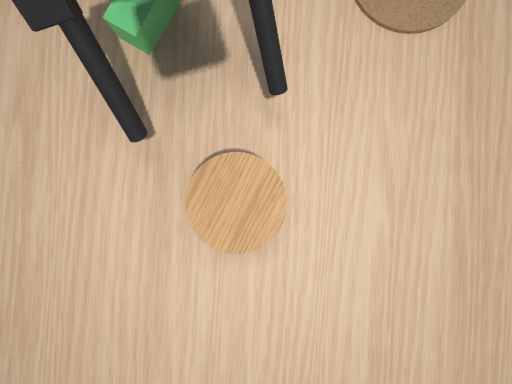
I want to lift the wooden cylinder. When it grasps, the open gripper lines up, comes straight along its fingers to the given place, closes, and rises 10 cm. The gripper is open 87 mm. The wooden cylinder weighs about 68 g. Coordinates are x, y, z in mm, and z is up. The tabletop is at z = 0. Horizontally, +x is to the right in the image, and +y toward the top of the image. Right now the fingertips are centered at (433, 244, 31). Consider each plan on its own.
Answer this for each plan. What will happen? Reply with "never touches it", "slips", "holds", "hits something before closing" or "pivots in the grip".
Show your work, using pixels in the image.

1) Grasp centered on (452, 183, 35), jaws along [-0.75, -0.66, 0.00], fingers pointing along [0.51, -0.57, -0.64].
Open fingertips: (187, 247) and (286, 160)
Their height above the table: 35 mm
Way in: clear.
The fingers overlap it by 2 mm from their tips.
They meet a corner or a slope.
That's too steep for friction to hold.
Answer: slips

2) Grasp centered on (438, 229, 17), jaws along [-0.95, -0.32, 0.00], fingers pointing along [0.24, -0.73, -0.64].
Open fingertips: (162, 160) and (276, 122)
Their height above the table: 17 mm
Way in: clear.
Between the pads: nothing. They close 9 mm short of it.
Answer: never touches it

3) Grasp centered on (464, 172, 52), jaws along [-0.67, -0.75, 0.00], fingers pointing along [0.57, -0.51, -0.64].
Open fingertips: (206, 278) and (302, 170)
Their height above the table: 52 mm
Way in: clear.
Between the pads: nothing. They close 21 mm to the side of it.
Answer: never touches it

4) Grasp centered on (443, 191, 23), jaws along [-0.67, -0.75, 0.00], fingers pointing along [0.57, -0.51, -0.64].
Open fingertips: (184, 239) and (267, 147)
Their height above the table: 23 mm
Way in: clear.
The fingers overlap it by 21 mm from their tips.
Width at the pads: 66 mm
Once gripped, the pads press on it about 15° from head-on.
Weight: about 68 g
Center of mass: (237, 202)
The pads can hold that.
Answer: holds

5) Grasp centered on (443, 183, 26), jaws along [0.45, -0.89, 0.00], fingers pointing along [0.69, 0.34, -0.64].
Open fingertips: (196, 148) and (252, 260)
Their height above the table: 26 mm
Way in: clear.
The fingers overlap it by 16 mm from their tips.
Width at the pads: 67 mm
Once gripped, the pads press on it about 15° from head-on.
Weight: about 68 g
Center of mass: (237, 202)
The pads can hold that.
Answer: holds

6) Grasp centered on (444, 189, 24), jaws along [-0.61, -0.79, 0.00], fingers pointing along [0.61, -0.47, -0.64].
Open fingertips: (188, 244) and (264, 146)
Their height above the table: 24 mm
Way in: clear.
The fingers overlap it by 19 mm from their tips.
Width at the pads: 66 mm
Once gripped, the pads press on it about 15° from head-on.
Weight: about 68 g
Center of mass: (237, 202)
The pads can hold that.
Answer: holds

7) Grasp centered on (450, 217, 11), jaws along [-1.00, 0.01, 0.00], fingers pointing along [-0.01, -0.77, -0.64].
Open fingertips: (178, 157) and (295, 158)
Their height above the table: 11 mm
Way in: clear.
The fingers overlap it by 9 mm from their tips.
They meet a corner or a slope.
That's too steep for friction to hold.
Answer: slips

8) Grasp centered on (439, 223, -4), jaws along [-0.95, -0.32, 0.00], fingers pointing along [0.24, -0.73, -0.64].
Open fingertips: (171, 170) and (275, 135)
Their height above the table: -4 mm
Way in: a finger hits the table at (276, 113).
Answer: hits something before closing
